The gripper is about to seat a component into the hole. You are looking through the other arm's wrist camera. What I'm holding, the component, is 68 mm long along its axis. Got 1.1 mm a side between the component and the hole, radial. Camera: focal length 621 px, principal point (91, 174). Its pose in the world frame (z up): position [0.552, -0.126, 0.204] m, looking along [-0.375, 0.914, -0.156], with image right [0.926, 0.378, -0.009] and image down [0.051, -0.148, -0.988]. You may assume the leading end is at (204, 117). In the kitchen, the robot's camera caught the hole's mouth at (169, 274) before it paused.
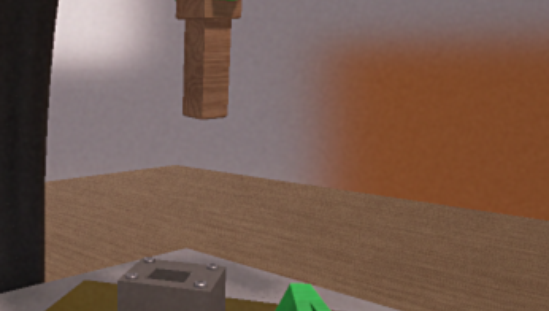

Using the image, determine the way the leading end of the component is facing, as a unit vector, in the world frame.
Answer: [-0.03, 0.08, -1.00]
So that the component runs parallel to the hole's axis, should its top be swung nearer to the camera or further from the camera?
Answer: further
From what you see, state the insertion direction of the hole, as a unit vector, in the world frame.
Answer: [0.00, 0.00, -1.00]
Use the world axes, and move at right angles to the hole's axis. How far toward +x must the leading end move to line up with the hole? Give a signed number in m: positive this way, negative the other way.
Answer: -0.0098
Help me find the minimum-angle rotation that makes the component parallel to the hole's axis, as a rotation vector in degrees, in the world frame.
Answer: [-4, -2, 0]
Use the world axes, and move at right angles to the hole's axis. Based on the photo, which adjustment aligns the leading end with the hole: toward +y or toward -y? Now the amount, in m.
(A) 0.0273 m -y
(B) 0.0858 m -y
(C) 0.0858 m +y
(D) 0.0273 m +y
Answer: A
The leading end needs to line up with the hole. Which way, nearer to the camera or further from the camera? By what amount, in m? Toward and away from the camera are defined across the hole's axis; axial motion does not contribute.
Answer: Can't tell exactly from this view: probably between 0.0330 m nearer and 0.0220 m nearer. I'd look again from closer, or from another side.
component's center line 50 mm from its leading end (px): (208, 12)
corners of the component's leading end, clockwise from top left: (185, 116), (206, 114), (224, 117), (202, 120)
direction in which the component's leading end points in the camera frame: [0.01, 0.97, 0.24]
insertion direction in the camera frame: [0.01, 0.99, 0.16]
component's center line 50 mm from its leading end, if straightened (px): (206, 13)
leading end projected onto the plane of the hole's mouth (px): (201, 260)
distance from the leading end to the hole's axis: 0.0290 m
